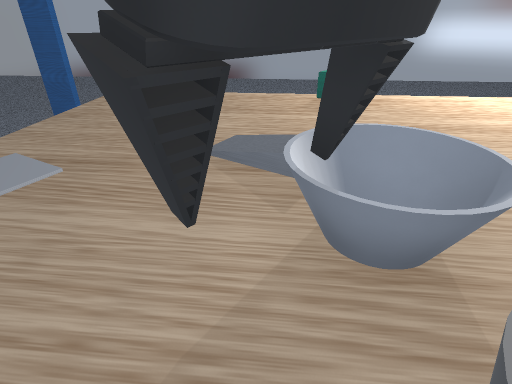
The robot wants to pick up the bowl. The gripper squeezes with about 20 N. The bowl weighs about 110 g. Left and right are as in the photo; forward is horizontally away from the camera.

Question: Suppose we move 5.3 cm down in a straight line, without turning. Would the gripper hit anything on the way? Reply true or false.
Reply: true
